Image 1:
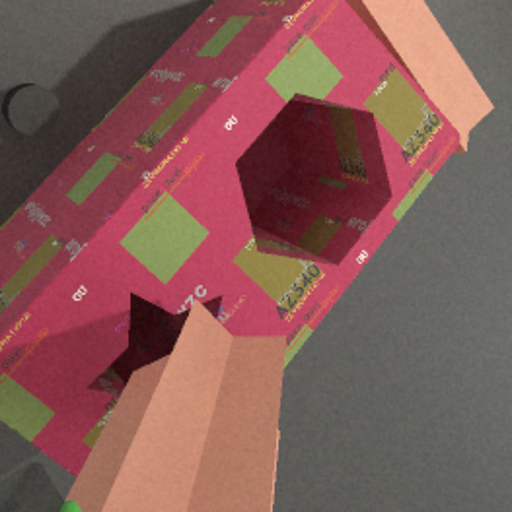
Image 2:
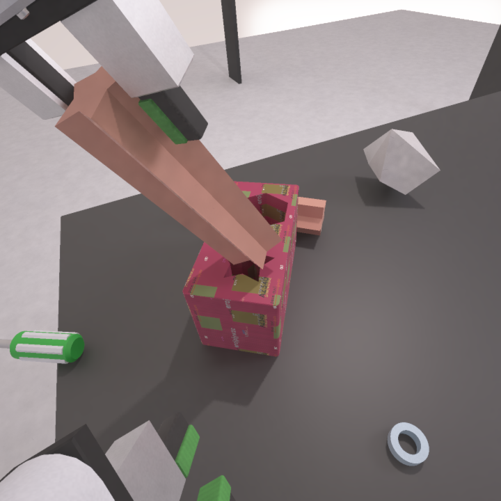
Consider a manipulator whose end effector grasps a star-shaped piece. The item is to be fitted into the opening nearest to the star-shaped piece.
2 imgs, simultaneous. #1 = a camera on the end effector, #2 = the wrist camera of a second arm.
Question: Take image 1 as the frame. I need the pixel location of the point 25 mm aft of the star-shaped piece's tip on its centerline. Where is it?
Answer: (204, 418)
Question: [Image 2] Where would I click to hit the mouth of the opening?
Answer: (246, 261)
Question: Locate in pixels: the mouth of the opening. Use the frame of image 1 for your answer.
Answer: (168, 360)
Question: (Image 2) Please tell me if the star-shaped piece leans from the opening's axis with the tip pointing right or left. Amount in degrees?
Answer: 24° right
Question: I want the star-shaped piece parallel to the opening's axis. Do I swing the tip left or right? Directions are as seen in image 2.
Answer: left
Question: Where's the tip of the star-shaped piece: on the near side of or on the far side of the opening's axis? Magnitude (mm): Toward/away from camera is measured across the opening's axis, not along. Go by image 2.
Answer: 3 mm to the far side
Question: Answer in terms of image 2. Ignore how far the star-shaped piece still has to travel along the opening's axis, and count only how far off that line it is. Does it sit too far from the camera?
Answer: Yes.
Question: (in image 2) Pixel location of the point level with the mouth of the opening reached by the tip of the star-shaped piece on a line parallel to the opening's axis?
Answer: (256, 257)
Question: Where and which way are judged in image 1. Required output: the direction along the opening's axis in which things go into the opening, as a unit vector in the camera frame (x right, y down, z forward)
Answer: [-0.44, -0.02, 0.90]
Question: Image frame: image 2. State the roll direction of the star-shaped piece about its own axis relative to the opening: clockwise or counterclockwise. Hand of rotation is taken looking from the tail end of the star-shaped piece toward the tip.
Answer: clockwise
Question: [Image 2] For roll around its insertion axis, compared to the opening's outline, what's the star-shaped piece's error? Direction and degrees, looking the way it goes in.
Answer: Clockwise 13°
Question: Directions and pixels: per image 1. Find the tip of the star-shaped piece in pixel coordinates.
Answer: (215, 378)
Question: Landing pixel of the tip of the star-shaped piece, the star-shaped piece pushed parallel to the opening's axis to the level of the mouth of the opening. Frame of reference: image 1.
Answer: (197, 361)
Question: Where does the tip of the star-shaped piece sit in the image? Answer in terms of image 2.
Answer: (255, 245)
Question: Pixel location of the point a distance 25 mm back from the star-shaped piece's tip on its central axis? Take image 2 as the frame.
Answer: (239, 229)
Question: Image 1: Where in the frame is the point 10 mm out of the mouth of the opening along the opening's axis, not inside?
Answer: (180, 373)
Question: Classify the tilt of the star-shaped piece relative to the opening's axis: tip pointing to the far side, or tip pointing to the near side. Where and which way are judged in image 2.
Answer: far side
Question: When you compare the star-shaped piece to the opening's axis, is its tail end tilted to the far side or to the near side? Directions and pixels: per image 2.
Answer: near side
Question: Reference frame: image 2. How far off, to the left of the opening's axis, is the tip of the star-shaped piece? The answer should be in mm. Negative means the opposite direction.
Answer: -8
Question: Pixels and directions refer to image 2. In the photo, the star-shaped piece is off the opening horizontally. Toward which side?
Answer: The right side
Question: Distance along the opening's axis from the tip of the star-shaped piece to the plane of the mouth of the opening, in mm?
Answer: 14 mm
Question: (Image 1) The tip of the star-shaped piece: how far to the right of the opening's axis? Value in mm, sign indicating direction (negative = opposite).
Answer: +9
